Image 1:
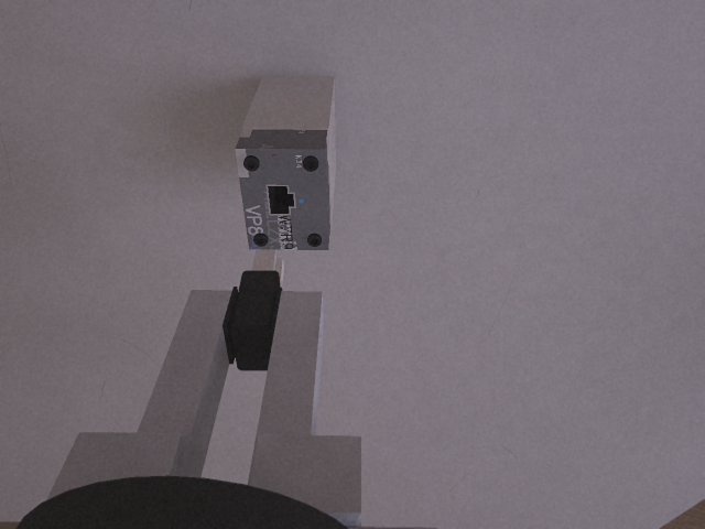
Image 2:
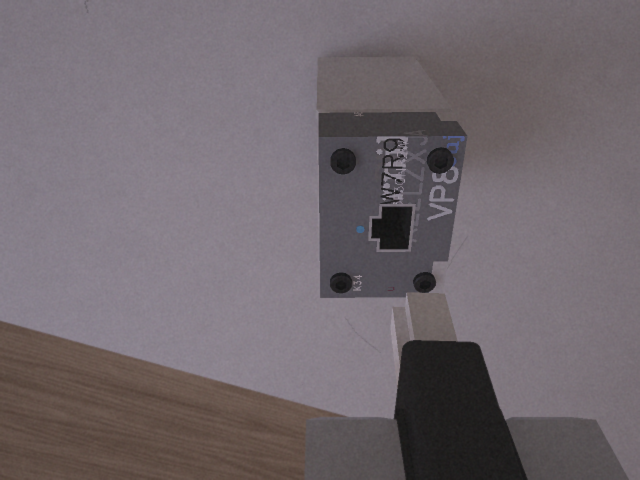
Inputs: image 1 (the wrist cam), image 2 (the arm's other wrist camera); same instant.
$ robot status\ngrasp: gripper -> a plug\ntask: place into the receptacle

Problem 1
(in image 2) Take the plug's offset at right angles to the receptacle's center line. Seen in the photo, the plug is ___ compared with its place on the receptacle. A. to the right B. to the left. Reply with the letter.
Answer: A
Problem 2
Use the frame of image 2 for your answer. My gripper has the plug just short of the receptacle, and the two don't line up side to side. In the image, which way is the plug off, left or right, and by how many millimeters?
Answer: Right, 1 mm
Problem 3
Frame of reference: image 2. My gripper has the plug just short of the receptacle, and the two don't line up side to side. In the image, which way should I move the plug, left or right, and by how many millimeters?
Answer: Left, 1 mm
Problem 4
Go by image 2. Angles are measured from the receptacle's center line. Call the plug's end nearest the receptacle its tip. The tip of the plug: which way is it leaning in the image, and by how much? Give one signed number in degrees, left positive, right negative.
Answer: -2.3°
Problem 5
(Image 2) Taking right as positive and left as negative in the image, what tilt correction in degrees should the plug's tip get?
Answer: -2.3°
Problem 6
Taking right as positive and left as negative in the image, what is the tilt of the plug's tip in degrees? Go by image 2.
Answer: 2.3°
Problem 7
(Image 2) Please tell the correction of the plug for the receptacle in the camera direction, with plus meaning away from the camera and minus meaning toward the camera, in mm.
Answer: +3 mm
